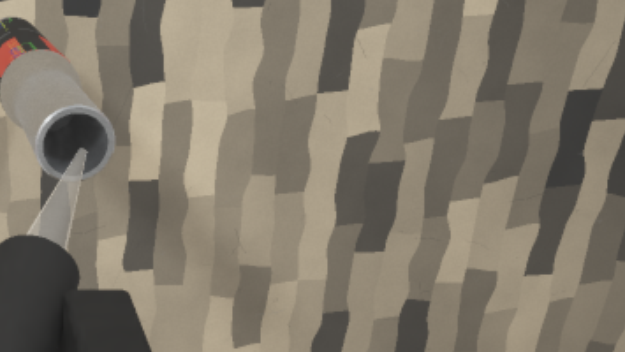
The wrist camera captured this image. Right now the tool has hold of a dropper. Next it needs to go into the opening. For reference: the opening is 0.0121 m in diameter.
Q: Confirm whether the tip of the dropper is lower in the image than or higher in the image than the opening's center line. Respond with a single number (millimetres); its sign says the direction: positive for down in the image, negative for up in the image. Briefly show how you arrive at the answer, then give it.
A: Leading end at (82, 151), opening at (75, 145)
Gap along the axis ≈ 7.7 mm
Pushed straight in, it lands at (74, 139)
Its miss has a component of 5.3 px up in the image
Scale that way ≈ 5.24 px/mm
Offset = 5.3 / 5.24 = 1.0 mm
So: -1.0
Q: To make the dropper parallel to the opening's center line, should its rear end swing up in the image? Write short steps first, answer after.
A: Leading end at (82, 151)
30 mm back along its center line: (39, 259)
If it were straight, that would be at (124, 215)
The difference has a component of 54.1 px down in the image
At about 6.48 px/mm, that's 54.1 / 6.48 = 8.3 mm
Its rear end leans asin(8.3 / 30) = 16° that way, so its leading end points up in the image
So: Yes
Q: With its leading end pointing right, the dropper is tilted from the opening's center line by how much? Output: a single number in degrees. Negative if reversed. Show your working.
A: Leading end at (82, 151)
30 mm back along its center line: (39, 259)
If it were straight, that would be at (124, 215)
The difference has a component of 76.1 px left
At about 7.05 px/mm, that's 76.1 / 7.05 = 10.8 mm
Its rear end leans asin(10.8 / 30) = 21° that way, so its leading end points right
So: +21
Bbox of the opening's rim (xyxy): [42, 113, 108, 175]
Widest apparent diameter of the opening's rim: 67 px
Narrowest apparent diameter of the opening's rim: 61 px
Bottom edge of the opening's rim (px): (72, 175)
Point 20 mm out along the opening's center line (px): (98, 180)
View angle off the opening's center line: 20°
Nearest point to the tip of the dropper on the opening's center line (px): (83, 157)
